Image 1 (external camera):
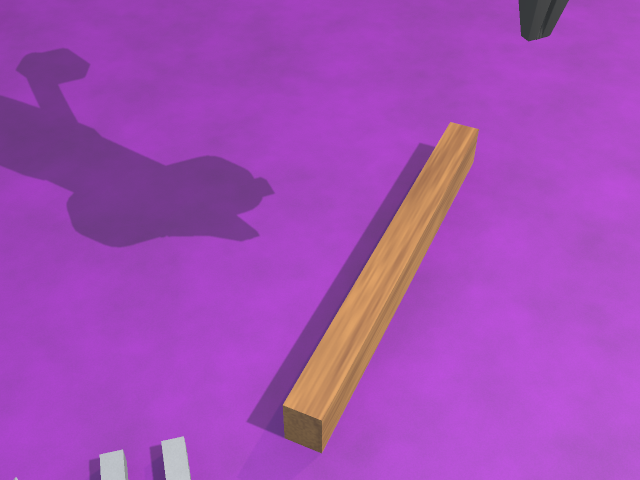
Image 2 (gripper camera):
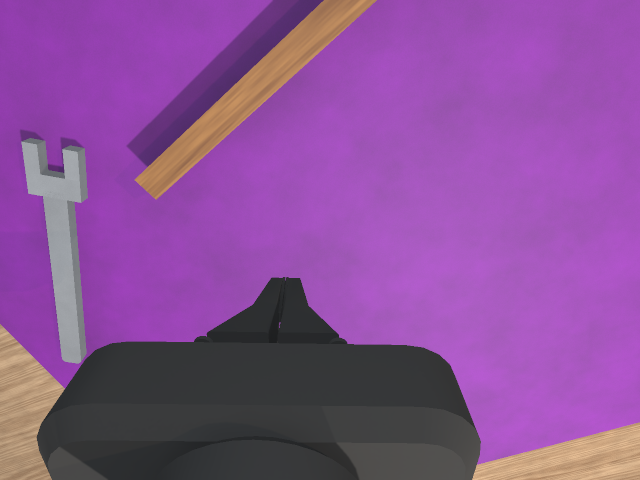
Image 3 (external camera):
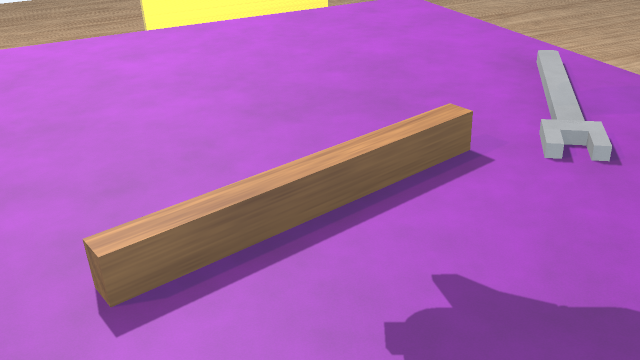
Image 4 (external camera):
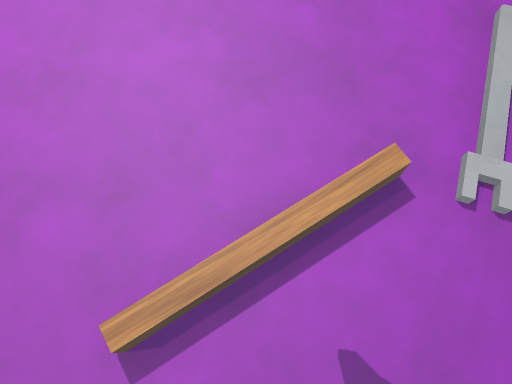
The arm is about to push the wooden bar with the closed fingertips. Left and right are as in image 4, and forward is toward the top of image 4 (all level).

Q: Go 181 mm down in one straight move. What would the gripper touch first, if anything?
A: Nothing
